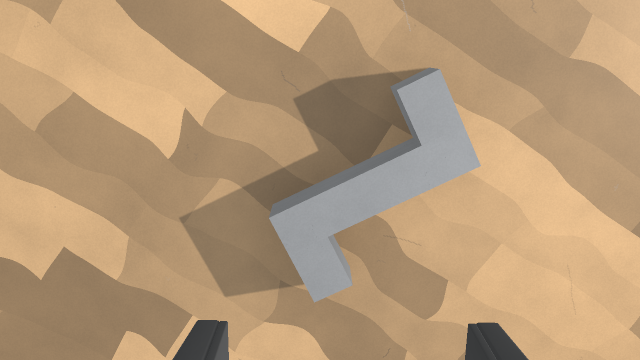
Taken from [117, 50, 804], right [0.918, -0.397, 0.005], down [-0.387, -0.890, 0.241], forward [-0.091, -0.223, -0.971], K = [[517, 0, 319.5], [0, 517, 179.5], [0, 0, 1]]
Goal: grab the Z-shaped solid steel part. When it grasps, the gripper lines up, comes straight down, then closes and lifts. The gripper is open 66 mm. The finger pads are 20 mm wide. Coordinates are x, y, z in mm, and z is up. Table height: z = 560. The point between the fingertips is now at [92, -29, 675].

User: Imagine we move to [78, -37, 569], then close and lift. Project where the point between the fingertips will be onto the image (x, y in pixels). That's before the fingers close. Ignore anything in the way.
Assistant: [314, 253]

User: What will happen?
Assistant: It's held firmly, and lifts cleanly.
